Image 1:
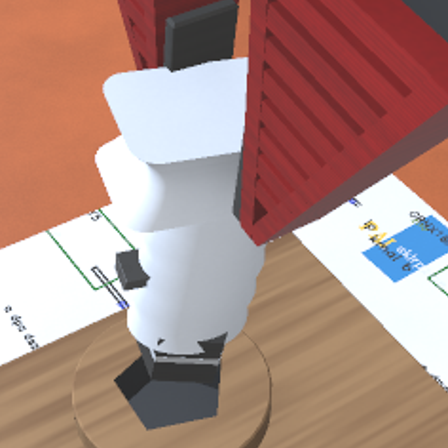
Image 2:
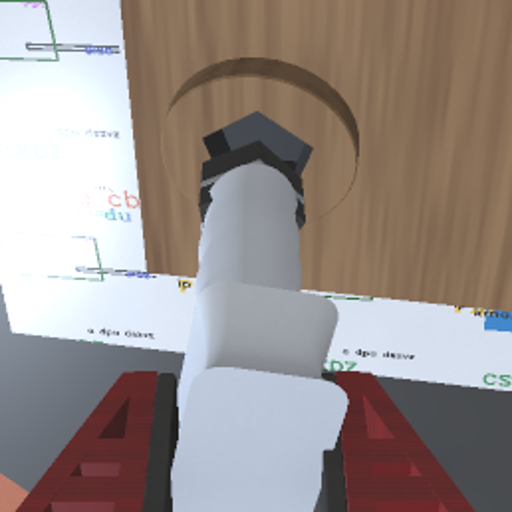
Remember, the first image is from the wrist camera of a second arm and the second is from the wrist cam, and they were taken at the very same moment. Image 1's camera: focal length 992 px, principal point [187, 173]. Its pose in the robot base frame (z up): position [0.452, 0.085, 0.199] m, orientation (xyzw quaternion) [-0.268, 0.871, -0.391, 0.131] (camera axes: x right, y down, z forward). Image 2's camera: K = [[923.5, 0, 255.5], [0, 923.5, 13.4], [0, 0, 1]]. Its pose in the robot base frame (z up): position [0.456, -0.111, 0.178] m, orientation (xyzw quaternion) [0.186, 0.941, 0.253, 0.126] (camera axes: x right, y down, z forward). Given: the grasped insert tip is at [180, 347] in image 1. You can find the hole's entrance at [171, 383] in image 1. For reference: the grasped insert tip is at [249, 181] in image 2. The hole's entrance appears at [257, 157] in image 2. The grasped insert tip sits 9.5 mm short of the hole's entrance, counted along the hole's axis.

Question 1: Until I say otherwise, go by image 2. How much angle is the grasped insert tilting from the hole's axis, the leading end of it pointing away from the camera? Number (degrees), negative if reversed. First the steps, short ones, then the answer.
If it were straight, the grasped insert would be seen about 43° from end-on
It's seen about 36° from end-on
Its rear end leans 43 - 36 = 7° toward the camera, so its leading end points away from the camera
Answer: 7

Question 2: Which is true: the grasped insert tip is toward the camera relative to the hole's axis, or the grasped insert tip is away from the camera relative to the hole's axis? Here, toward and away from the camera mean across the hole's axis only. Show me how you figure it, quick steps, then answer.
Image 2: leading end at [249, 181], hole at [257, 157]
Image 1: leading end at [180, 347], hole at [171, 383]
Let g be the gap along the axis, d the offset away from image 2's camera, and s the offset to the right in image 2
s ≈ -0.5 mm
In image 2 it looks 4.6 mm out along the axis: 0.66 g + 0.75 d = 4.6
In image 1 it looks 1.9 mm across the axis (right is positive): -0.95 d + 0.31 s = 1.9
Solving: g = 9.4 mm, d = -2.2 mm
Answer: toward

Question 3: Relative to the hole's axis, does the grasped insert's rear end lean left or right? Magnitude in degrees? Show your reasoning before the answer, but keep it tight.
Leading end at [249, 181]
50 mm back along its center line: [247, 397]
If it were straight, that would be at [197, 418]
The difference has a component of 44.2 px right
At about 7.11 px/mm, that's 44.2 / 7.11 = 6.2 mm
Its rear end leans asin(6.2 / 50) = 7° that way, so its leading end points left
Answer: right, 7°

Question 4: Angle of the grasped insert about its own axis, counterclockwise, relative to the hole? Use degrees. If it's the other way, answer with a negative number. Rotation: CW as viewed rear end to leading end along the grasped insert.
-11
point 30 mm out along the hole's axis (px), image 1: [166, 279]
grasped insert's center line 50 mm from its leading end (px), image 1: [223, 163]
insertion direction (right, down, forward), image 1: [0.02, 0.75, 0.66]
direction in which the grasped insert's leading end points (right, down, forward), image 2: [0.00, -0.44, 0.90]
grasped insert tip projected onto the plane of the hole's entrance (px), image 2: [256, 148]
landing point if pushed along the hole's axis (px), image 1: [181, 378]

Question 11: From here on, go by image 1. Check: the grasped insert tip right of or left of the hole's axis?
right
